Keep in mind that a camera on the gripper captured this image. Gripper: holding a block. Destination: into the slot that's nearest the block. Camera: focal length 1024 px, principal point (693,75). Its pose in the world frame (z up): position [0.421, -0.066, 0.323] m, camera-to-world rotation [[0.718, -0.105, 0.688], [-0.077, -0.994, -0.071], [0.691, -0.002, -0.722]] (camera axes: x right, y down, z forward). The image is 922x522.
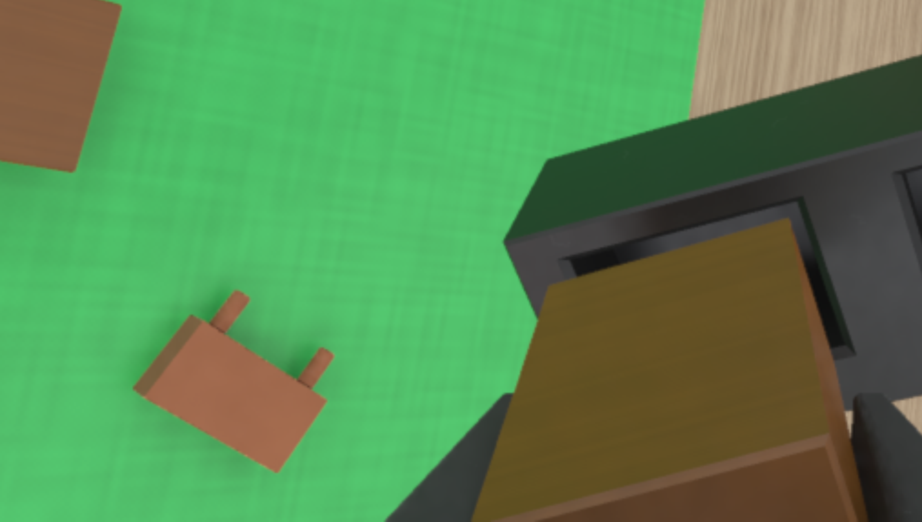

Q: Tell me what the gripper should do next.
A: Swing the block's tail end 4° left and 6° to the far side, pivoting on its leading end. Shift the block 2 mm right and 10 mm to the far side. Then guide it straight in.
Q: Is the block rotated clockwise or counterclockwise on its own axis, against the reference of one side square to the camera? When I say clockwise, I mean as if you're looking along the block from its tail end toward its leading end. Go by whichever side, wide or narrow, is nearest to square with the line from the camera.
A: counterclockwise
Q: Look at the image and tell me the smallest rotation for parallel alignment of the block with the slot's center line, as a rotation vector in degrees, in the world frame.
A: [4, -5, 3]
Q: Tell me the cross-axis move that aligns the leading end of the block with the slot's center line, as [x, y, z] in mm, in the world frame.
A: [1.7, -10.1, -2.4]
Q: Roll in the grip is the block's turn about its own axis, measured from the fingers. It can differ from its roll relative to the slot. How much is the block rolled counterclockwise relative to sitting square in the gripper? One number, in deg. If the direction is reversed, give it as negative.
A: 17
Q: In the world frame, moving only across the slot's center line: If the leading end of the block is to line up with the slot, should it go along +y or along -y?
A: -y
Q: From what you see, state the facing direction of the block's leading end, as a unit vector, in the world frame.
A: [0.70, 0.19, -0.69]
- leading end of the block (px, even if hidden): (693,322)
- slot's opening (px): (706,307)
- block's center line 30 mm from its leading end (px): (688,457)
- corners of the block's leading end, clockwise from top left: (555,286), (785,221), (828,359), (606,418)
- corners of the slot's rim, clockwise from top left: (567,264), (796,205), (845,350), (625,400)
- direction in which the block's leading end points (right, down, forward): [0.02, -0.26, 0.96]
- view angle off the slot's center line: 33°
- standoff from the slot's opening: 20 mm
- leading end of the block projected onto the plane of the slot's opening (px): (705,250)
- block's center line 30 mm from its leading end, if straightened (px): (667,476)
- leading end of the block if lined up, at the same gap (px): (695,385)
